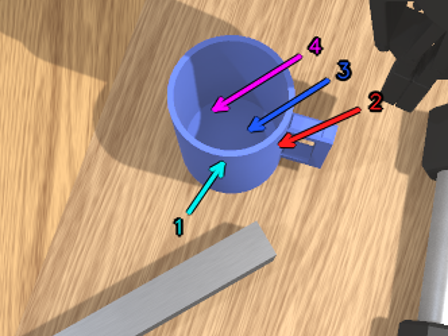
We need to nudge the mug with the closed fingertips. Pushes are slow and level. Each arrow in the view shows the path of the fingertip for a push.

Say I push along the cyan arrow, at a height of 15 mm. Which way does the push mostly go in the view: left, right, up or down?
up

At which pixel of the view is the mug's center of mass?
(240, 128)

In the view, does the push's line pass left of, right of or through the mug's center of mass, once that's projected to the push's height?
Through it

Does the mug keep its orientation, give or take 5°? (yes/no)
yes
